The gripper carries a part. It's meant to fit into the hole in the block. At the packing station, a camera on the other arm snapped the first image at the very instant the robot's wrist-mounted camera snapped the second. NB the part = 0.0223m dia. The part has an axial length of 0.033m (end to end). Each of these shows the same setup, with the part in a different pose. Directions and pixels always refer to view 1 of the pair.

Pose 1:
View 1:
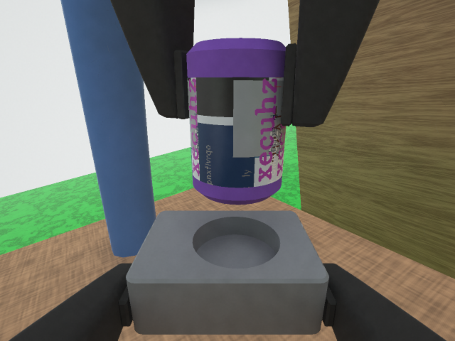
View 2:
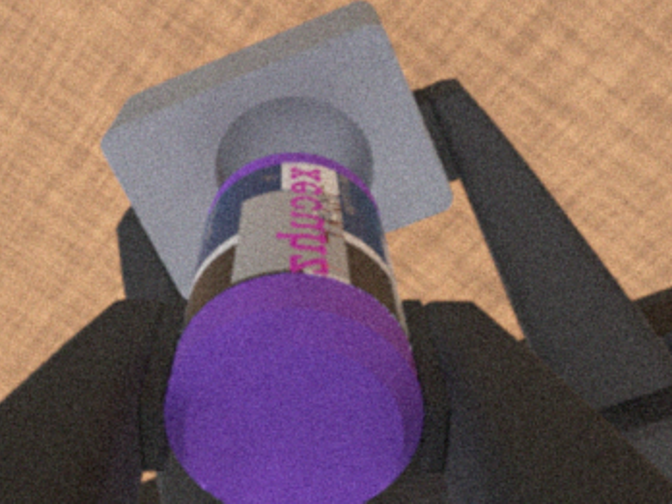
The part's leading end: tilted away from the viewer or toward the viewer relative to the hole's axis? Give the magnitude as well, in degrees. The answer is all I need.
0°

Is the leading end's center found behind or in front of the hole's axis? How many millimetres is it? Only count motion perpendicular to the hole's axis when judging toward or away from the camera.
0.0 mm

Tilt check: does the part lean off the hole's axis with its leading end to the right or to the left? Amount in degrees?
0°

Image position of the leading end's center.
[236, 188]

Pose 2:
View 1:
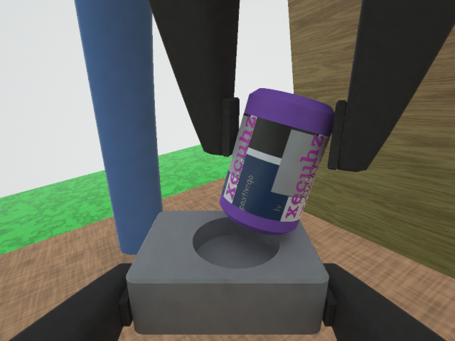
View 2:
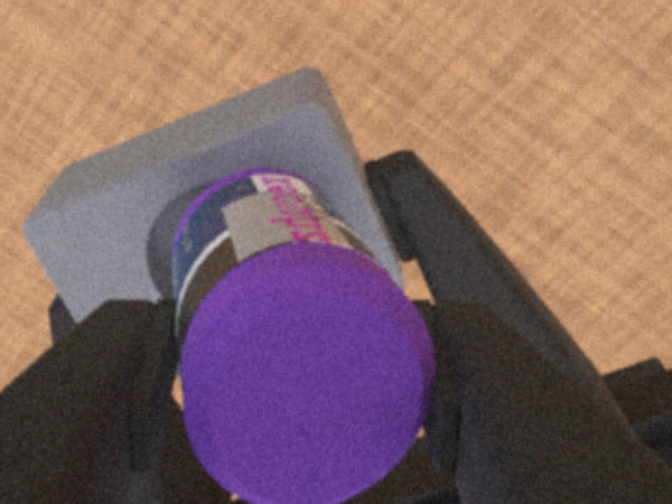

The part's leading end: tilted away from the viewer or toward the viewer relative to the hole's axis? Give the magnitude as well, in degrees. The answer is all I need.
6° toward

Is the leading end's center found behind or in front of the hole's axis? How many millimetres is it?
3.3 mm behind

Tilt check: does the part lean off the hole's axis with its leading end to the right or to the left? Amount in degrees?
15° left

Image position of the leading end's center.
[255, 217]

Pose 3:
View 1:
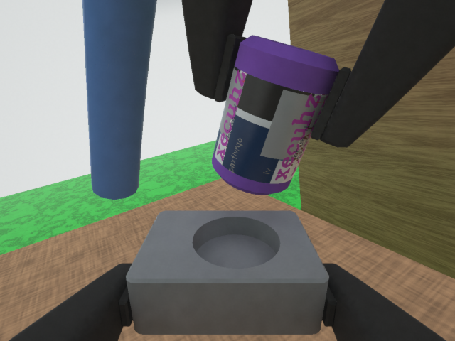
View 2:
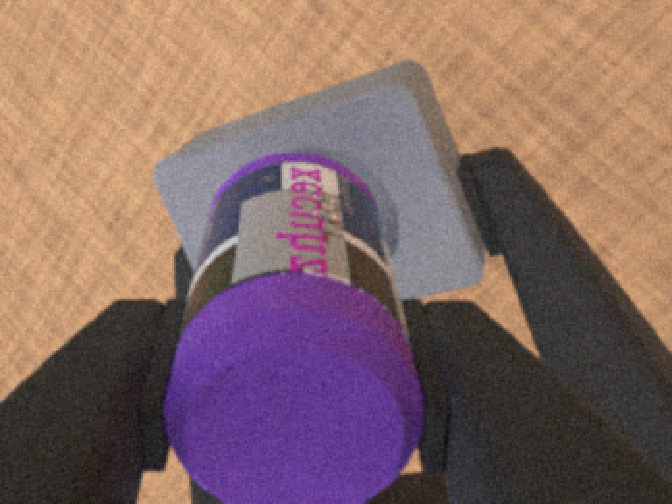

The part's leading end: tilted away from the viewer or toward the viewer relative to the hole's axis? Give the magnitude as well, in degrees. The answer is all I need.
10° away

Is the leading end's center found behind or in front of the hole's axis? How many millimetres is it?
6.9 mm behind

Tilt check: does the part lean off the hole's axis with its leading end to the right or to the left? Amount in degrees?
15° left

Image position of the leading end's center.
[249, 174]
